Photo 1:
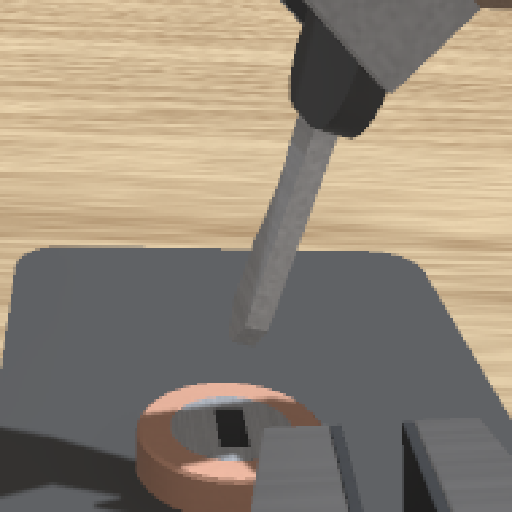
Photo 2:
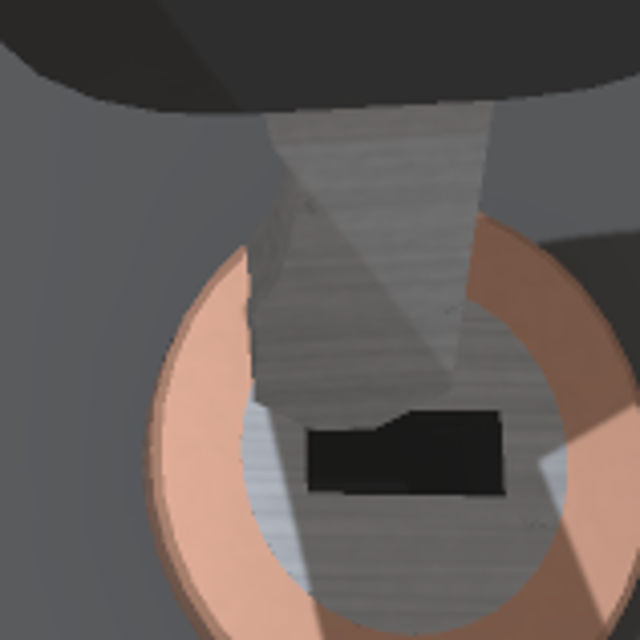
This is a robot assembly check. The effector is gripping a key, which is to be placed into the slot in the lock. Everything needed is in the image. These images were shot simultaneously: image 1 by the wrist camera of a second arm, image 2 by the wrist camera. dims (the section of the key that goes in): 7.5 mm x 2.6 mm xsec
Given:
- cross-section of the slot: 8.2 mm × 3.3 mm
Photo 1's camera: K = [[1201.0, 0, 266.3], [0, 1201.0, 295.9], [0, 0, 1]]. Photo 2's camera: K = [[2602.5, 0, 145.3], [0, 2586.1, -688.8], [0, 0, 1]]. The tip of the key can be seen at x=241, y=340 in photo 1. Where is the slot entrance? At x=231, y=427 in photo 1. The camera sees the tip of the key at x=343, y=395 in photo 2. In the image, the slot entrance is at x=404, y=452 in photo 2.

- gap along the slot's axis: 9 mm

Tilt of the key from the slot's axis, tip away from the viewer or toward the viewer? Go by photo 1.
toward

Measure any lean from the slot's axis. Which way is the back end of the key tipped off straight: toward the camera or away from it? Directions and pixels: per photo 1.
The back end is tipped away from the camera.
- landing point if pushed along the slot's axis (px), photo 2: x=315, y=427
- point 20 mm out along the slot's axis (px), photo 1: x=243, y=262

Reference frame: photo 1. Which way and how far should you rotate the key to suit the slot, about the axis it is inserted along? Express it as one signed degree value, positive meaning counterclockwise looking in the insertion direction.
-3.1°

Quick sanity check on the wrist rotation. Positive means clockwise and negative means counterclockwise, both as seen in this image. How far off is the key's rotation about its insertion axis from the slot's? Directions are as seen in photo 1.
-3.1°

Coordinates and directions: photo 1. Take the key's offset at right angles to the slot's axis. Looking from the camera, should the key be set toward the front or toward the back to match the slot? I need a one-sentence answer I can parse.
It should be set toward the front.

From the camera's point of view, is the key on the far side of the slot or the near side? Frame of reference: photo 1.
The far side
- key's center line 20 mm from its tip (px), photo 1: x=300, y=171
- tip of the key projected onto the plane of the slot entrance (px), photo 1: x=236, y=410
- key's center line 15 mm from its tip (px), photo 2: x=358, y=211

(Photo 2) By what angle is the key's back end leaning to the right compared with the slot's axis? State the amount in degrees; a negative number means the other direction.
-4.7

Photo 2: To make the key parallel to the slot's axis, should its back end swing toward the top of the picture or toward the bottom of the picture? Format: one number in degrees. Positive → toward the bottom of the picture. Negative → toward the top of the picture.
15.3

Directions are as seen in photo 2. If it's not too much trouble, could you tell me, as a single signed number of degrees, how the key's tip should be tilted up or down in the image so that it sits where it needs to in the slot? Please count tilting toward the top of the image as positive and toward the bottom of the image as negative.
+15.3°
